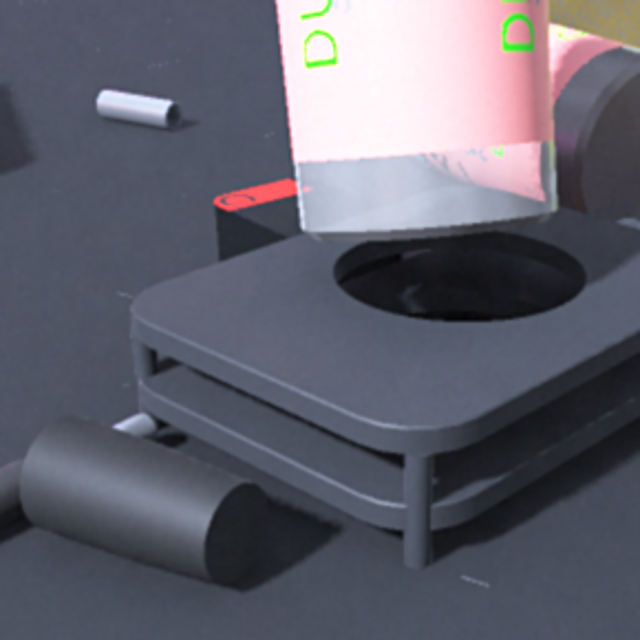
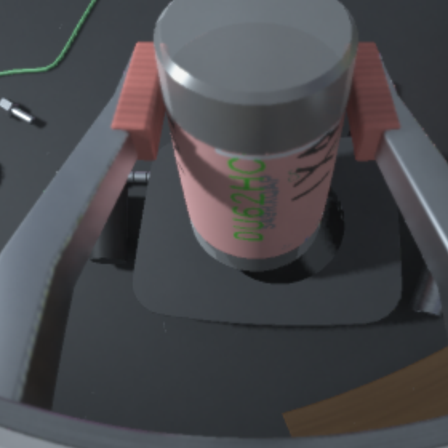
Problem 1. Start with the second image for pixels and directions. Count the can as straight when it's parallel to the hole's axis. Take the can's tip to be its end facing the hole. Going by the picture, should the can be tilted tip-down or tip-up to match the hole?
tip-up
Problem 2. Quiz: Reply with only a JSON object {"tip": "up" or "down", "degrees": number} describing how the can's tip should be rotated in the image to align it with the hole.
{"tip": "up", "degrees": 14}
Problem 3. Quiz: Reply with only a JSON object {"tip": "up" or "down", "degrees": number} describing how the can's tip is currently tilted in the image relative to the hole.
{"tip": "down", "degrees": 14}
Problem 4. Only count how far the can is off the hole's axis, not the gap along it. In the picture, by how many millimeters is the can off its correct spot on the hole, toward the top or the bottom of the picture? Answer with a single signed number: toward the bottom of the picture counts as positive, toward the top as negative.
-1 mm
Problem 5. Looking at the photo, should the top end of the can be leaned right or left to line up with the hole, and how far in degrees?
Left, 9°
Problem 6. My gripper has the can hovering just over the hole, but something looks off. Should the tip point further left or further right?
Further right.
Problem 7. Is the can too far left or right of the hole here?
left
